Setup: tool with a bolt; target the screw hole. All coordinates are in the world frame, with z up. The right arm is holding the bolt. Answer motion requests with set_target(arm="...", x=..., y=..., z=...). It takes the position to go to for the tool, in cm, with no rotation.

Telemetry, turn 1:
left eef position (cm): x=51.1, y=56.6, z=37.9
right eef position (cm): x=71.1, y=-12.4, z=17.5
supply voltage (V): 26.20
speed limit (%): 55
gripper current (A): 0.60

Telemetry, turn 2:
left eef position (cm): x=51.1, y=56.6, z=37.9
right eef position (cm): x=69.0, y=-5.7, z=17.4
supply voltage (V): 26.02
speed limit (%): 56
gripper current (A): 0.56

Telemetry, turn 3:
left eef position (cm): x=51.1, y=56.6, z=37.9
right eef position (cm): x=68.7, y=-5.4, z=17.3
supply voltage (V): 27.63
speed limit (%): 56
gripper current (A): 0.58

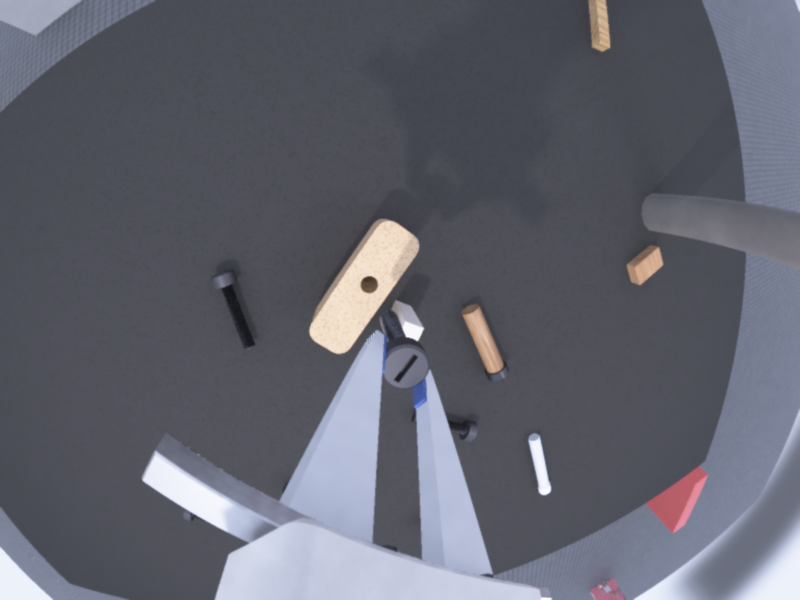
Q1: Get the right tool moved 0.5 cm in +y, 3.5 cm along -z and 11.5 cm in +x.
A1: set_target(arm="right", x=80.2, y=-4.9, z=13.8)
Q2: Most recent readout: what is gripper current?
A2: 0.58 A
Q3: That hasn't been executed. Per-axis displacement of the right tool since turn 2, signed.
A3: x=-0.3, y=0.3, z=-0.1
